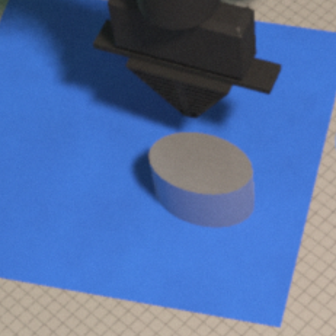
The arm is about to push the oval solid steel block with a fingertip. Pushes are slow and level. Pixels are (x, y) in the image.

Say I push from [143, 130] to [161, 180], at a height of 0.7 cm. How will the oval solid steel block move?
It slides, and turns counterclockwise by about 30° (seen from above).
